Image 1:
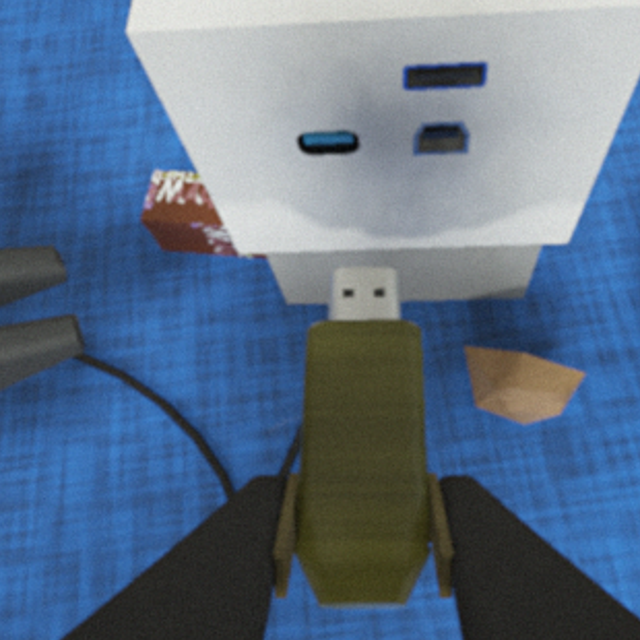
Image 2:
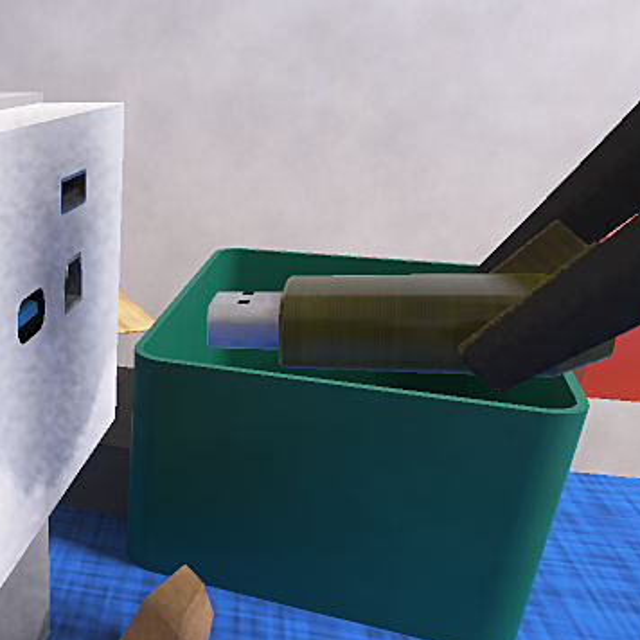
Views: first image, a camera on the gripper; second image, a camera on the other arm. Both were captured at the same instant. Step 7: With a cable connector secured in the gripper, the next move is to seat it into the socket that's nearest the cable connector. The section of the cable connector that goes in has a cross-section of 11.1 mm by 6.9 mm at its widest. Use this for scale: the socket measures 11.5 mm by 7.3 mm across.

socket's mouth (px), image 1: (328, 143)
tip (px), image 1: (364, 277)
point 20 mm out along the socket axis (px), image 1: (325, 238)
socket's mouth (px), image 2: (31, 315)
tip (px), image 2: (212, 319)
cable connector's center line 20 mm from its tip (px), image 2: (354, 321)
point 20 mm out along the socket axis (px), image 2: (154, 329)
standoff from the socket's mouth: 27.6 mm
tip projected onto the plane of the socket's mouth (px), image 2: (46, 302)
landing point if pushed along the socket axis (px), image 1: (364, 141)

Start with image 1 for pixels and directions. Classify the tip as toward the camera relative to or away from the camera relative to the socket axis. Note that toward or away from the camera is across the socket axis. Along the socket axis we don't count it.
toward

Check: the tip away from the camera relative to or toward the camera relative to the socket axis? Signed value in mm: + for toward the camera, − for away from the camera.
0.8

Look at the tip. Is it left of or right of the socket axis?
right

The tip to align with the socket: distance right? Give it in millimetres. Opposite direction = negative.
-6.7

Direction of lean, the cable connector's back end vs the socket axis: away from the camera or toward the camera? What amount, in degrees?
toward, 5.4°
